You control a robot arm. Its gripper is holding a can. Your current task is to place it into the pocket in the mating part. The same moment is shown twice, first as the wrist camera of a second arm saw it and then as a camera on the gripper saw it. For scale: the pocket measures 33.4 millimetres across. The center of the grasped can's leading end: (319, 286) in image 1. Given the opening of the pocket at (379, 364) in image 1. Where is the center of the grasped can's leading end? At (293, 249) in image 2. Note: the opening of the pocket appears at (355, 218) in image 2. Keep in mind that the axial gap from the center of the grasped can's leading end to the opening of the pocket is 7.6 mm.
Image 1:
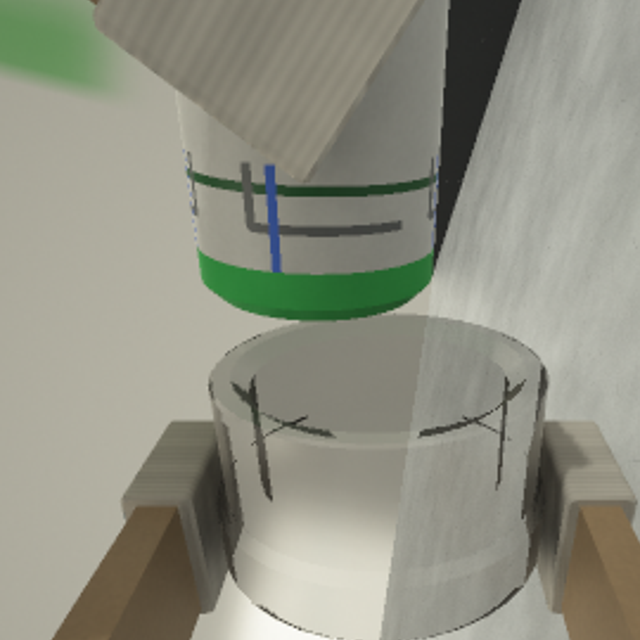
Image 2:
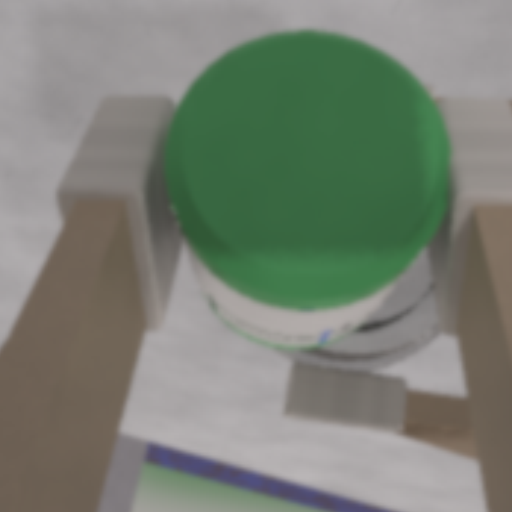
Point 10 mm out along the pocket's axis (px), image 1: (377, 286)
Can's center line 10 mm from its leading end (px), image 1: (316, 208)
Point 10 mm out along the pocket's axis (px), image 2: (359, 201)
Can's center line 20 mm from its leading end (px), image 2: (300, 210)
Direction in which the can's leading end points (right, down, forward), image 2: [-0.06, 0.34, 0.94]
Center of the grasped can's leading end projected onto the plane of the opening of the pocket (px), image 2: (293, 260)
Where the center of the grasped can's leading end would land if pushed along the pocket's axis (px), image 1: (323, 340)

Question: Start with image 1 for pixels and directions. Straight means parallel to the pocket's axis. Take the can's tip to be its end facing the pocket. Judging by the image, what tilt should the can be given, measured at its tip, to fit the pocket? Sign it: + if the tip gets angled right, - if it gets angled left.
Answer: 2°

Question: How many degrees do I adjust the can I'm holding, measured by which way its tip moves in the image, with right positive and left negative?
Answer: 2°

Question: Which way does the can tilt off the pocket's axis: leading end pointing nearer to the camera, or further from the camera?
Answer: Further

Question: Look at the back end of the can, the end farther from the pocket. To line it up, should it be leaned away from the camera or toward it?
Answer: Away

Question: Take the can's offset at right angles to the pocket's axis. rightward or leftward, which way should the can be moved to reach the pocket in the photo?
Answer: rightward

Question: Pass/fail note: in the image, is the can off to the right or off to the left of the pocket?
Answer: Off to the left

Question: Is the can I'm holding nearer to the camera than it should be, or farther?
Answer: It's farther than it should be.

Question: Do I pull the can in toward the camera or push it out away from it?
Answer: Pull it in toward the camera, 10 mm.

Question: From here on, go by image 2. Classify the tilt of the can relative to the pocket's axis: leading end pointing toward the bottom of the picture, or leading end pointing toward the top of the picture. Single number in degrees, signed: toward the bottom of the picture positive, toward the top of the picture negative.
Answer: 2

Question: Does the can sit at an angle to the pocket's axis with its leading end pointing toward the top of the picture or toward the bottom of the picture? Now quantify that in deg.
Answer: 2 deg down
